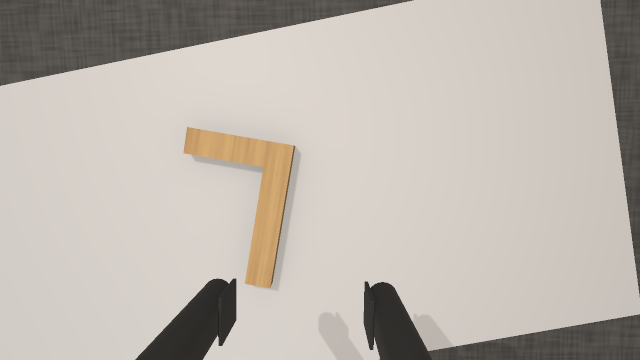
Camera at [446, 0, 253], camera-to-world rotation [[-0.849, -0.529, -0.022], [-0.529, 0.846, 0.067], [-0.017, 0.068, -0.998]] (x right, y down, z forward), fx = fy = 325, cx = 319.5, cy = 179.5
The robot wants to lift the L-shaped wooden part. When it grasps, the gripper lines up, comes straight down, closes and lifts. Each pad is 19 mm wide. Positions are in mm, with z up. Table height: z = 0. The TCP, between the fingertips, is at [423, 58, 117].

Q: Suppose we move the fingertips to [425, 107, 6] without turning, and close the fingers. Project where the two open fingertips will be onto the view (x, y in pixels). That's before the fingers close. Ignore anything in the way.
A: [240, 288] and [310, 289]

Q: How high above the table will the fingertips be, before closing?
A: 6 mm

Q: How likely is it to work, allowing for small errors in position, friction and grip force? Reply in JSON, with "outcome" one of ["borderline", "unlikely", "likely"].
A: {"outcome": "likely"}

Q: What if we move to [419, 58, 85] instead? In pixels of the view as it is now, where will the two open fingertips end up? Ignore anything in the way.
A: [258, 277] and [362, 279]

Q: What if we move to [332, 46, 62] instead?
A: [399, 321] and [491, 323]

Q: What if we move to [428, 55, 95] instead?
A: [243, 269] and [354, 271]

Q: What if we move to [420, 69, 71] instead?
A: [253, 282] and [348, 284]
